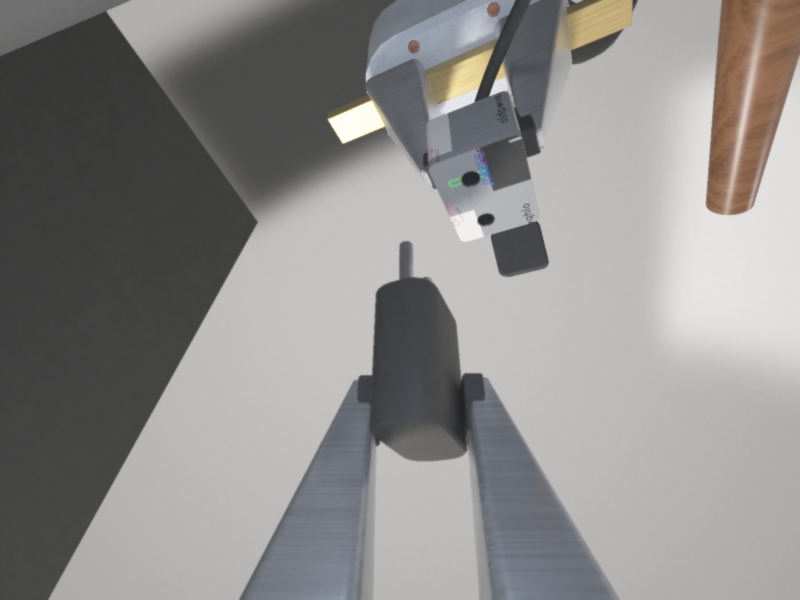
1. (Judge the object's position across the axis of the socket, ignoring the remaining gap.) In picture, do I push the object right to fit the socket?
Yes

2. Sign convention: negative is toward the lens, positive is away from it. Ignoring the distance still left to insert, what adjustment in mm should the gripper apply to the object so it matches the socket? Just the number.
-8

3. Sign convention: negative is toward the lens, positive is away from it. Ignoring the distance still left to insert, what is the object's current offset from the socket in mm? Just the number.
8

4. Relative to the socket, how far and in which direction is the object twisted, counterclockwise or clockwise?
It's twisted 2° clockwise.

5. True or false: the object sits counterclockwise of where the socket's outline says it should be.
False.

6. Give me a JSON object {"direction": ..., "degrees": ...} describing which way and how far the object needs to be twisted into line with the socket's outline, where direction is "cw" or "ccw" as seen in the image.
{"direction": "ccw", "degrees": 2}

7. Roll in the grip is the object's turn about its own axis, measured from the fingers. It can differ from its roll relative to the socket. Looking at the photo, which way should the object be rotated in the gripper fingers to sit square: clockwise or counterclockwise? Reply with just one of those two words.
clockwise

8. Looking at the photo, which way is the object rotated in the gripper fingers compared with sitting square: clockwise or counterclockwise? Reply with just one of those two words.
counterclockwise
